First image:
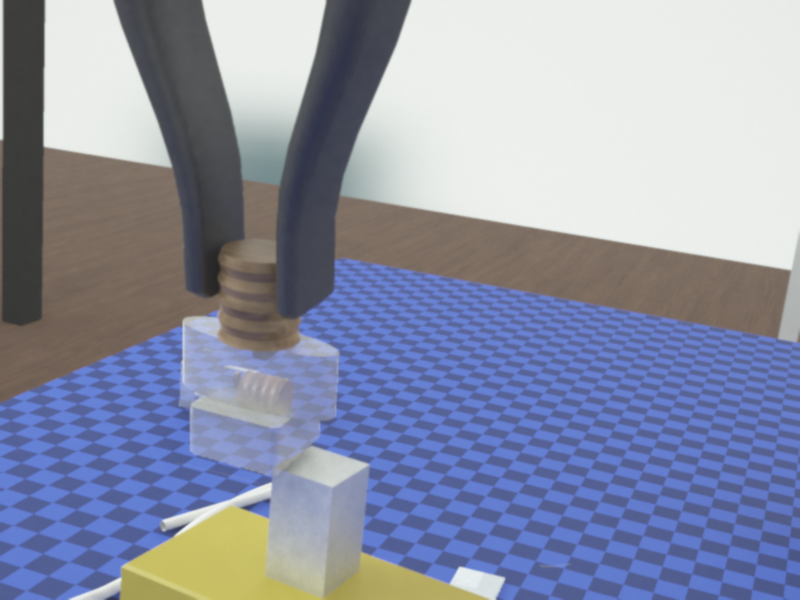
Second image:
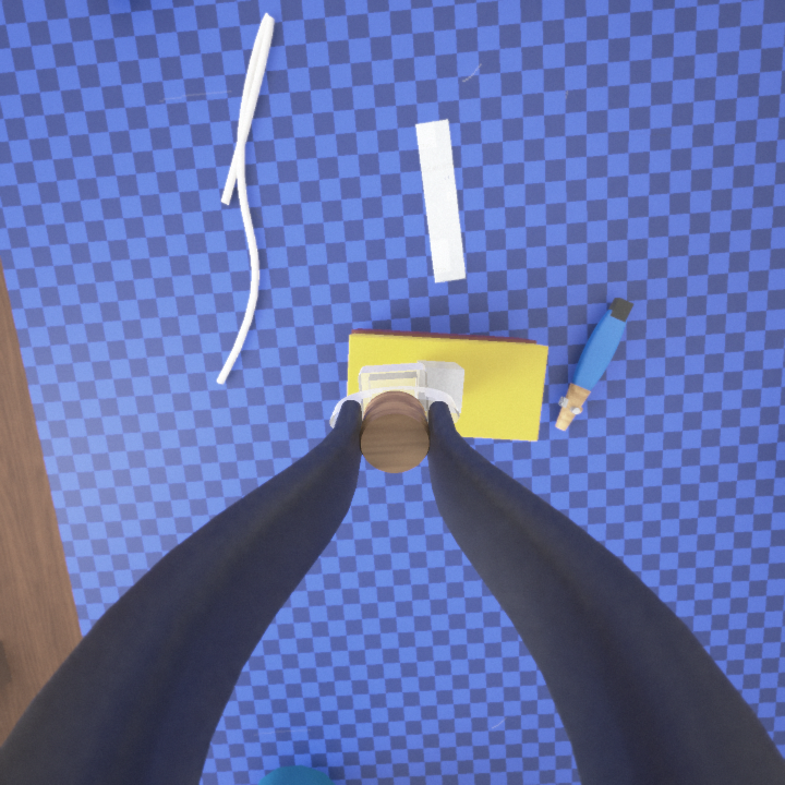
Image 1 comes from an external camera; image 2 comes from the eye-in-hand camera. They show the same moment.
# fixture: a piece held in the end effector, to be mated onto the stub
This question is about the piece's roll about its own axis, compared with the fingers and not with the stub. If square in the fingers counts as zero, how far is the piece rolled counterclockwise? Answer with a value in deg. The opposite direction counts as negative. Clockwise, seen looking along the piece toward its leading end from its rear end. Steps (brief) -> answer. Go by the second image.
Across its leading end, its midline runs from [362, 397] to [425, 393]
Square in the fingers, that would run from [362, 394] to [425, 395]
So it's rolled about 4° counterclockwise
Answer: +4
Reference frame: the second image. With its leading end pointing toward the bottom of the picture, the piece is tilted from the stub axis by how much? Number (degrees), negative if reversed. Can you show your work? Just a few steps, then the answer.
Leading end at [394, 395]
30 mm back along its center line: [394, 424]
If it were straight, that would be at [392, 414]
The difference has a component of 10.1 px toward the bottom of the picture
At about 3.62 px/mm, that's 10.1 / 3.62 = 2.8 mm
Its rear end leans asin(2.8 / 30) = 5° that way, so its leading end points toward the top of the picture
Answer: -5
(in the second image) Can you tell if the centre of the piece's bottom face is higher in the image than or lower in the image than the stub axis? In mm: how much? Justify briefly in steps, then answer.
Leading end at [394, 395], stub at [440, 390]
Gap along the axis ≈ 1.2 mm
Pushed straight on, it lands at [394, 394]
Its miss has a component of 4.2 px toward the bottom of the picture
Scale that way ≈ 2.92 px/mm
Offset = 4.2 / 2.92 = 1.4 mm
Answer: 1.4 mm lower
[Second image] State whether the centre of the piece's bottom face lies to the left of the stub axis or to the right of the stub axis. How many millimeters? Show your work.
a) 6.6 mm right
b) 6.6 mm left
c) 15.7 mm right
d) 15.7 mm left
Leading end at [394, 395], stub at [440, 390]
Gap along the axis ≈ 1.2 mm
Pushed straight on, it lands at [394, 394]
Its miss has a component of 46.4 px left
Scale that way ≈ 2.96 px/mm
Offset = 46.4 / 2.96 = 15.7 mm
Answer: d
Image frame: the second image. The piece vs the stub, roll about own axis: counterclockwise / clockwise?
counterclockwise
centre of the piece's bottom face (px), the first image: [256, 444]
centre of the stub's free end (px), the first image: [321, 465]
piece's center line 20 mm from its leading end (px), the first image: [258, 360]
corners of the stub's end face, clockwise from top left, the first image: [272, 467], [311, 446], [369, 464], [332, 487]
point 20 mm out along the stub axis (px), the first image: [329, 377]
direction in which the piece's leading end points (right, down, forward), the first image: [-0.07, 0.94, 0.35]
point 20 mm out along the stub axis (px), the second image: [447, 401]
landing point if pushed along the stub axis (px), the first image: [256, 449]
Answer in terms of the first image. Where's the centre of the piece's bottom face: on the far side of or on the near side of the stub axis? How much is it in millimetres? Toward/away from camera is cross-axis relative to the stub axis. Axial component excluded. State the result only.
6.5 mm to the far side
